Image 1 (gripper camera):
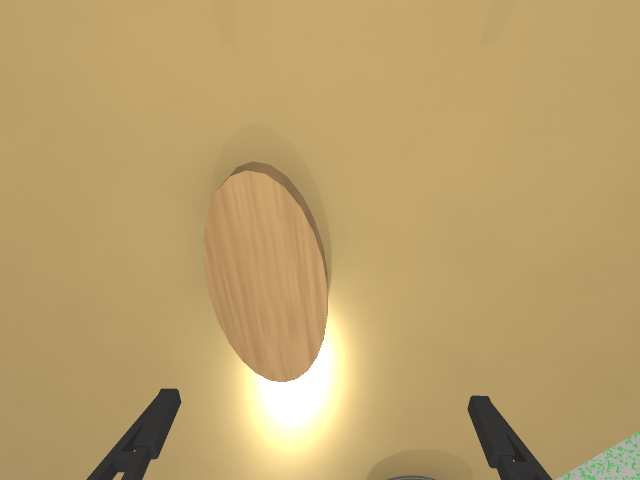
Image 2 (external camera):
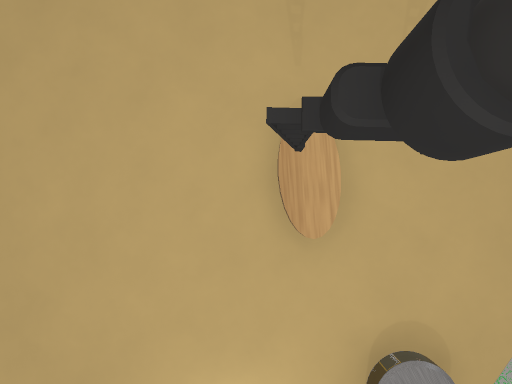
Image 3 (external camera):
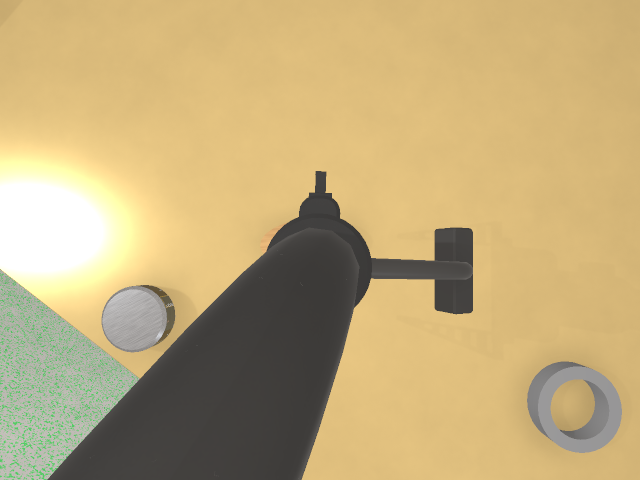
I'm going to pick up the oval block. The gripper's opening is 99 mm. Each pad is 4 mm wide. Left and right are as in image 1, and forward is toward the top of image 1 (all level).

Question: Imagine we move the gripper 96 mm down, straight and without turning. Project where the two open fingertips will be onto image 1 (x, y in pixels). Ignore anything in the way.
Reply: (239, 257) and (412, 261)

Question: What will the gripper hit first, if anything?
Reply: The oval block

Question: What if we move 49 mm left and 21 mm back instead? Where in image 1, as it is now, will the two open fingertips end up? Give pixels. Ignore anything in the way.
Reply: (59, 432) and (323, 439)

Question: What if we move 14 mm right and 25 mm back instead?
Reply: (228, 442) and (494, 449)
